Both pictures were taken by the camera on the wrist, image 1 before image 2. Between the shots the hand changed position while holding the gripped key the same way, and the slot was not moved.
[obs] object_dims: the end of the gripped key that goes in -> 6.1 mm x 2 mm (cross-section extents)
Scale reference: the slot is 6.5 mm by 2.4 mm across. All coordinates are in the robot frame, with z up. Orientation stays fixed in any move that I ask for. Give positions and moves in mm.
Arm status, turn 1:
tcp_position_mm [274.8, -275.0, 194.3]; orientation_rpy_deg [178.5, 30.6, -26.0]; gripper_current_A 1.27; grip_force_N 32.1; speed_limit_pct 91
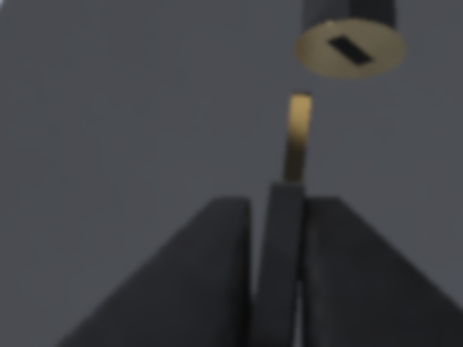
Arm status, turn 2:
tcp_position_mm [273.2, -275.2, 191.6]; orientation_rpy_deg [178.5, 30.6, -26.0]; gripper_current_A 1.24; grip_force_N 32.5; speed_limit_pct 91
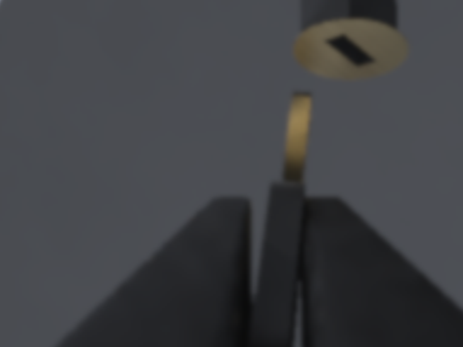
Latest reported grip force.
32.5 N
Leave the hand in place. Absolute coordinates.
[273.2, -275.2, 191.6]
